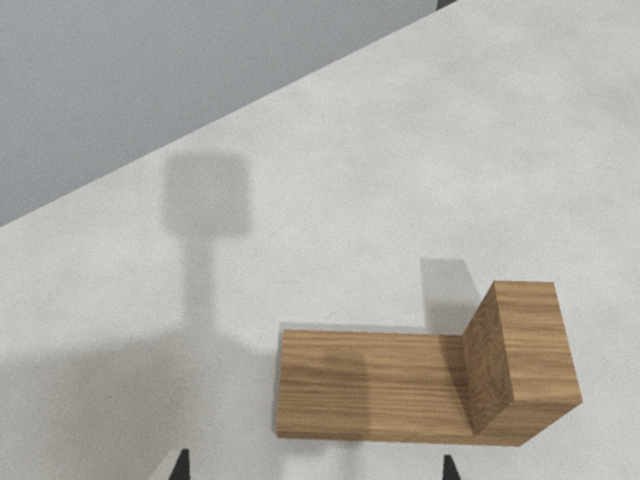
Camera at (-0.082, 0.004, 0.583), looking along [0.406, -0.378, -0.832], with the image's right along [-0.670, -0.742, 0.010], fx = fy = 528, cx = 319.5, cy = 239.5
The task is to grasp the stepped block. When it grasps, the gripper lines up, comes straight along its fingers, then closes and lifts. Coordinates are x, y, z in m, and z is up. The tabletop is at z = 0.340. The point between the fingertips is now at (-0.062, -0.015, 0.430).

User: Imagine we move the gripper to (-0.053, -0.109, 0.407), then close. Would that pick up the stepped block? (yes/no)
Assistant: yes
